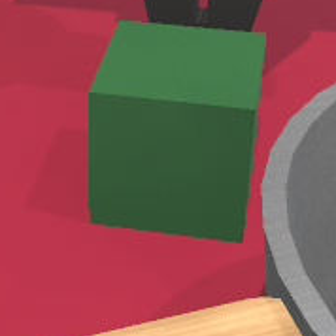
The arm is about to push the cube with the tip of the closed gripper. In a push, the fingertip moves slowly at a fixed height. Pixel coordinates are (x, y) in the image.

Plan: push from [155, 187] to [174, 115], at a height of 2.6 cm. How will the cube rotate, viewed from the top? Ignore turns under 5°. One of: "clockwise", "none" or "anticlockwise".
none
